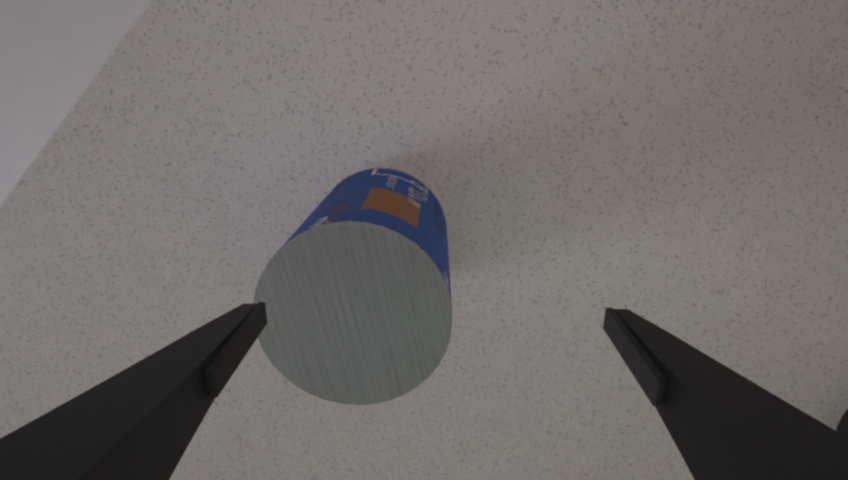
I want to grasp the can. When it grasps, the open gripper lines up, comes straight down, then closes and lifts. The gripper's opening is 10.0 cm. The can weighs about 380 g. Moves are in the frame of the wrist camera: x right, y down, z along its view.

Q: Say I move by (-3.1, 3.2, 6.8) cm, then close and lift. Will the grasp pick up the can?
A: No
